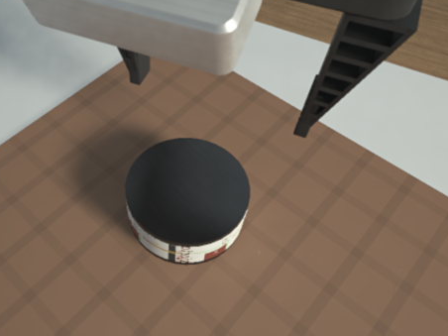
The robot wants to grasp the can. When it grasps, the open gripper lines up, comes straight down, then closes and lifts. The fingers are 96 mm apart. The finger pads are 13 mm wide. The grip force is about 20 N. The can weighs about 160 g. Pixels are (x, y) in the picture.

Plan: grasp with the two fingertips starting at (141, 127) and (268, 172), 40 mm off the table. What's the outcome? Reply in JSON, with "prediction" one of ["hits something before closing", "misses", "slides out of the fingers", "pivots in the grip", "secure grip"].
{"prediction": "misses"}
